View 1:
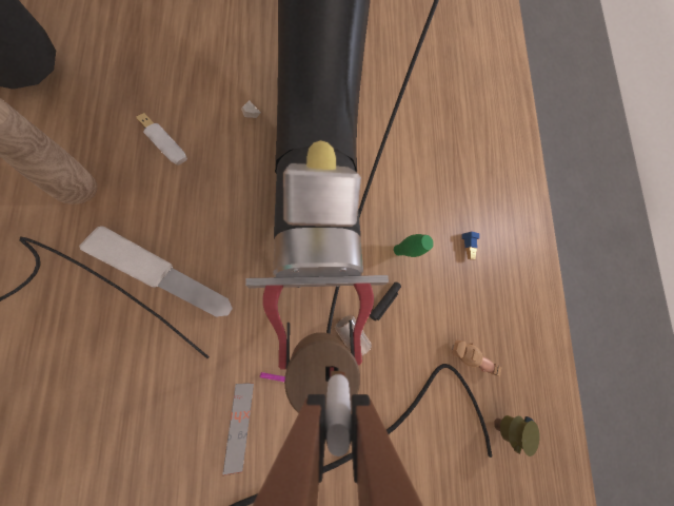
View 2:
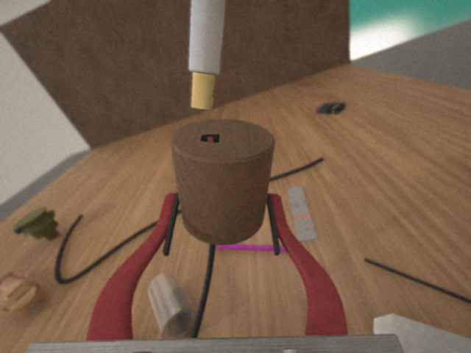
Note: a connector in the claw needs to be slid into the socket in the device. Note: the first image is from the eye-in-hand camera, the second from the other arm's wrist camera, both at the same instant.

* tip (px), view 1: (338, 378)
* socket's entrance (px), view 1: (332, 373)
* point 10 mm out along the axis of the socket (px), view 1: (333, 378)
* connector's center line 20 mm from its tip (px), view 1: (338, 397)
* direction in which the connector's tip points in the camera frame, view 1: [0.01, 0.03, 1.00]
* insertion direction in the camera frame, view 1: [-0.10, 0.19, 0.98]
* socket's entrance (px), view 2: (210, 138)
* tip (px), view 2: (202, 108)
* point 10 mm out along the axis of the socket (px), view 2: (209, 113)
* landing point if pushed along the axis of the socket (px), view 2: (203, 138)
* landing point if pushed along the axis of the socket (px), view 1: (336, 372)

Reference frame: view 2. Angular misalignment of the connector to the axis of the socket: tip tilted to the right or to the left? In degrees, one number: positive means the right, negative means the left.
-7

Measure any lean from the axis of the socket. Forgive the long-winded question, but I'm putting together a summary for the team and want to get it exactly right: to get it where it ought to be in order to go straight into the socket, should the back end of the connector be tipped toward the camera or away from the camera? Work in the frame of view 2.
Toward

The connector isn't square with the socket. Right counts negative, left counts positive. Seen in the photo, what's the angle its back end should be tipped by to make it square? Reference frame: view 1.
-6°

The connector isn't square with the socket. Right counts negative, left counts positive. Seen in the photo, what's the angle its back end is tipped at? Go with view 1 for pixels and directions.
6°
